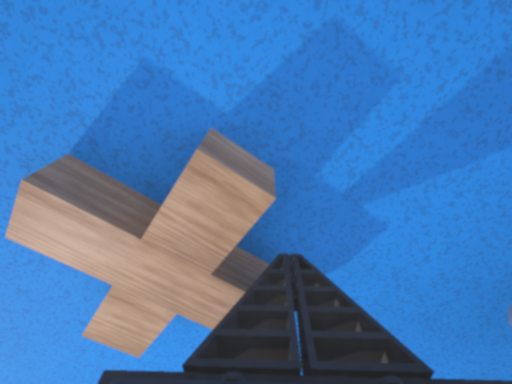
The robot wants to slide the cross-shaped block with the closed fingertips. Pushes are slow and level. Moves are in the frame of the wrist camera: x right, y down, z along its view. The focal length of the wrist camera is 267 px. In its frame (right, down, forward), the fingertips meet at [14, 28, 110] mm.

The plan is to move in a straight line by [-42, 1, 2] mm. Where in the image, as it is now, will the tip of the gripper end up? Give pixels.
[190, 259]

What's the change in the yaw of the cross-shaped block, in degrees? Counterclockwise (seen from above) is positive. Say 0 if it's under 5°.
0

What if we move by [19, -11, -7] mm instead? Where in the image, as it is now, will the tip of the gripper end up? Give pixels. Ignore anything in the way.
[341, 235]
